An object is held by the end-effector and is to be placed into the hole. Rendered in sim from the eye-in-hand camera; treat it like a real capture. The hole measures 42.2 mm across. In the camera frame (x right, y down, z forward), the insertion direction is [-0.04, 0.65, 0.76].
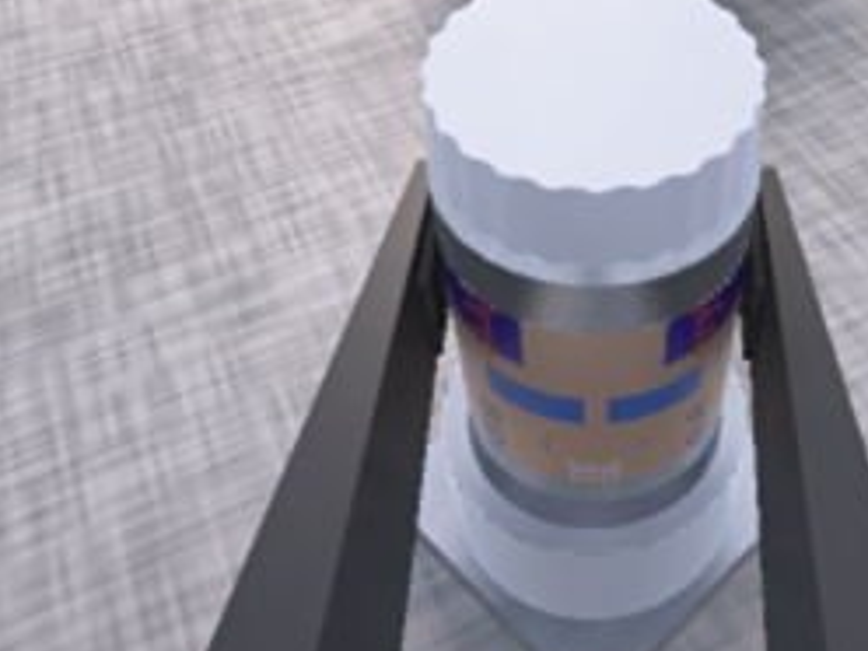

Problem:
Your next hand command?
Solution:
It's lined up and straight, so slide it straight in.
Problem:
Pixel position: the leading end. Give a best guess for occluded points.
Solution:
(596, 392)
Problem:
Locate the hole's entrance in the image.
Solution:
(595, 411)
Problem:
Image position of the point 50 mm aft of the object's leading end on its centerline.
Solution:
(595, 174)
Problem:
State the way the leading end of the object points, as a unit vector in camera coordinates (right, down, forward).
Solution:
[-0.04, 0.65, 0.76]
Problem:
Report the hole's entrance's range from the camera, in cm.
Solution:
17.5 cm
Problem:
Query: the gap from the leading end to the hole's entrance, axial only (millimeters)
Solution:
6 mm
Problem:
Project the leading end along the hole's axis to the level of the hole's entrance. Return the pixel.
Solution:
(596, 411)
